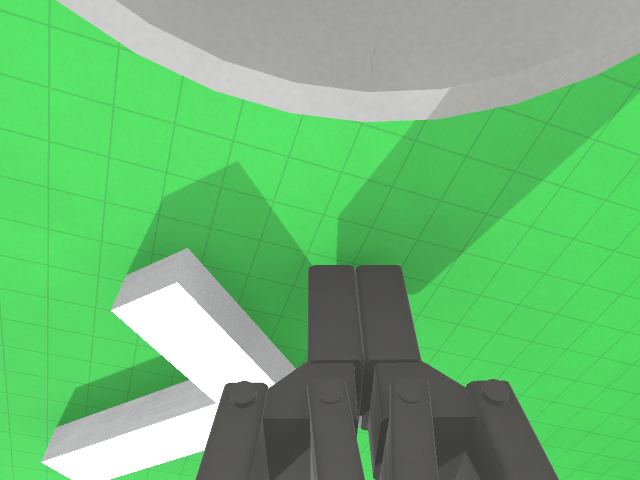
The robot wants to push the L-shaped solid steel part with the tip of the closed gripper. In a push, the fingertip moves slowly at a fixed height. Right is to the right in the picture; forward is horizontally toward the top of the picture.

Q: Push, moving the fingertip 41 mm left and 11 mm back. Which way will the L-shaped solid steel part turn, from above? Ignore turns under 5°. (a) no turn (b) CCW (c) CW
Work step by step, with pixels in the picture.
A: The push goes from (352, 302) to (191, 333).
In the picture, it goes mostly left.
The center of mass is at (182, 396).
The push's line passes above the center of mass.
Pushing left, above the center of mass, turns it counterclockwise.
Answer: b
